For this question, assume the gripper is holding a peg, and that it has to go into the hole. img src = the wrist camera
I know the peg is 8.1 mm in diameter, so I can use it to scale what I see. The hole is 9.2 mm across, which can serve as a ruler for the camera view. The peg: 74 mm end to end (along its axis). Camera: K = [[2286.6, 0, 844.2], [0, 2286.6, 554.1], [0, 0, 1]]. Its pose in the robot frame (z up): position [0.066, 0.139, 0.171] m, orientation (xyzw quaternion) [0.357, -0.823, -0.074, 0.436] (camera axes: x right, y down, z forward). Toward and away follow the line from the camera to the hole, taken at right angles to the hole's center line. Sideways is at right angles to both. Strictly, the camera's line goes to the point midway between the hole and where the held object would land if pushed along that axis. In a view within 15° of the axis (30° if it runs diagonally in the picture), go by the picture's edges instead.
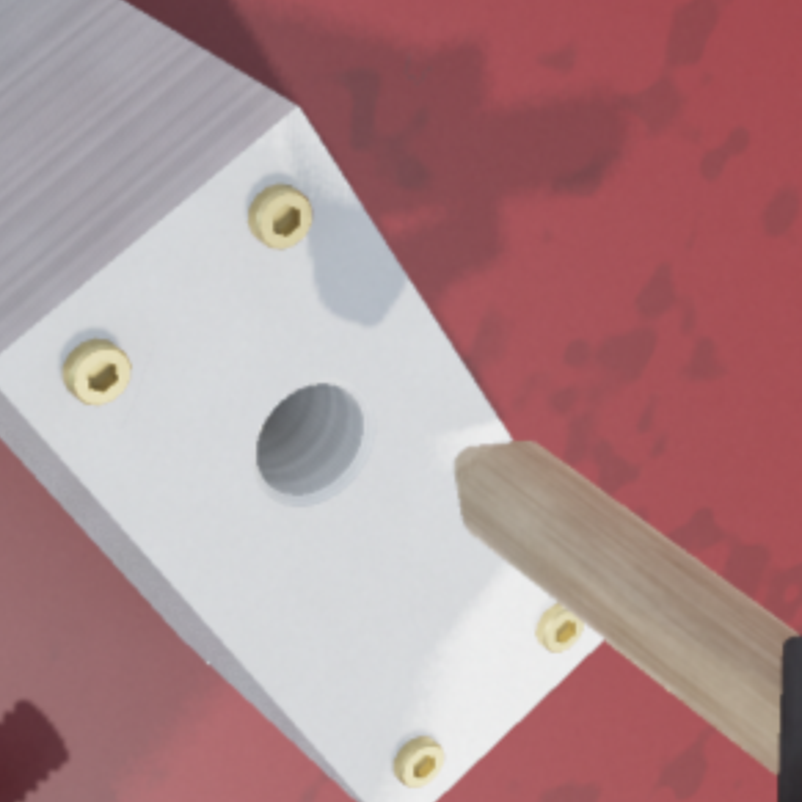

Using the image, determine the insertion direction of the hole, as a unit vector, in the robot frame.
[0.00, 0.00, -1.00]
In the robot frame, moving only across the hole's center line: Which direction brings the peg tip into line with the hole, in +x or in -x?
+x
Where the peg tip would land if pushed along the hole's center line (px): [389, 404]
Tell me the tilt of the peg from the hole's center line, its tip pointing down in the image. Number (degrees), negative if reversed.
-1
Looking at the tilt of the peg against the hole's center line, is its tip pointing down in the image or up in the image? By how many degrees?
1° up
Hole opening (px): [315, 443]
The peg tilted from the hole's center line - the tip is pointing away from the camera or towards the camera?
Towards
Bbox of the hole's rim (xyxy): [260, 387, 368, 499]
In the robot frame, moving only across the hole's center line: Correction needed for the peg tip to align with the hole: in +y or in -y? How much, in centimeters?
0.61 cm +y
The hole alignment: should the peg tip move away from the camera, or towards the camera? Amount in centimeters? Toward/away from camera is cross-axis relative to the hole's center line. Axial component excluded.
0.34 cm towards
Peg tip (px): [467, 461]
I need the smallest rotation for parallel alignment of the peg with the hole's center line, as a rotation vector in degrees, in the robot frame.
[0, 3, 0]
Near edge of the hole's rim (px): [275, 414]
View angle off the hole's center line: 40°
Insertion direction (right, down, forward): [-0.66, -0.43, 0.61]
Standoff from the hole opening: 1.05 cm
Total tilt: 3°
